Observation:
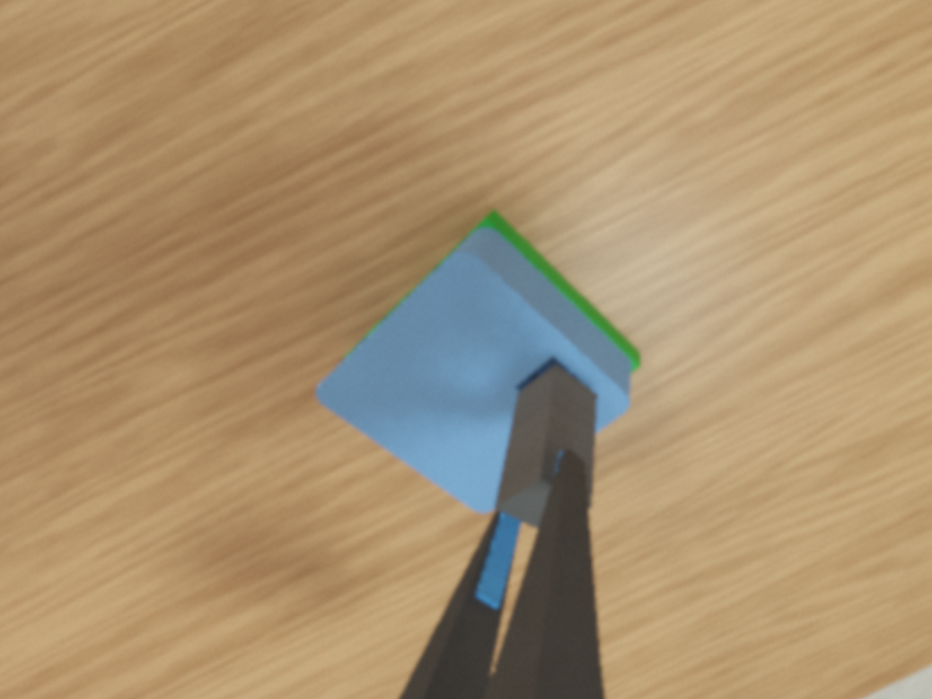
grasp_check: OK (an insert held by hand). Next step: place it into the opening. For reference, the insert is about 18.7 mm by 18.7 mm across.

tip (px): (557, 393)
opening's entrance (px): (554, 389)
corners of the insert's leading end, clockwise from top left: (517, 393), (555, 364), (597, 394), (559, 420)
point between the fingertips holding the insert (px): (542, 478)
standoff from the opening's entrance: 5 mm
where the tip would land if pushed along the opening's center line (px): (559, 386)
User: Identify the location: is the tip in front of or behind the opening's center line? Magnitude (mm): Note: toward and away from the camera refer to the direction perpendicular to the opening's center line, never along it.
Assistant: 2 mm in front
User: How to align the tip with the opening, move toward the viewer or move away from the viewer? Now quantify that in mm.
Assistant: 2 mm away
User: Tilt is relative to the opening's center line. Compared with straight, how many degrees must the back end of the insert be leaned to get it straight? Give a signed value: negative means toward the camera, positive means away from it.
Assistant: -11°
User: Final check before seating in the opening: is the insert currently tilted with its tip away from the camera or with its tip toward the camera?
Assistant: It is tilted with its tip 11° toward the camera.
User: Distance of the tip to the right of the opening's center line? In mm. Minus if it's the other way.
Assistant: +2
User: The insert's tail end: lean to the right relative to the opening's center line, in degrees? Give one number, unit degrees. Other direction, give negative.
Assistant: +6
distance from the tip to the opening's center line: 3 mm
